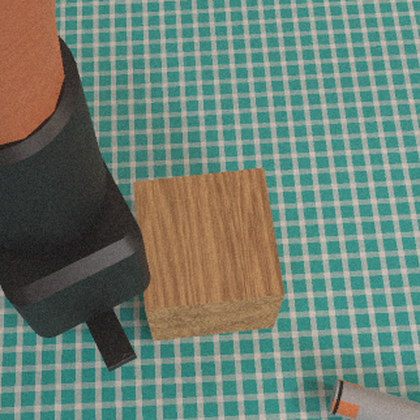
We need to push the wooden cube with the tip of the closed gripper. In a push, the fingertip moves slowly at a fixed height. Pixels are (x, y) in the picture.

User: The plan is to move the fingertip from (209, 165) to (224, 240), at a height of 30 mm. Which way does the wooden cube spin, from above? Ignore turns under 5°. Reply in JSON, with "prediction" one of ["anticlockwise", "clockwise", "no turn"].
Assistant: {"prediction": "clockwise"}
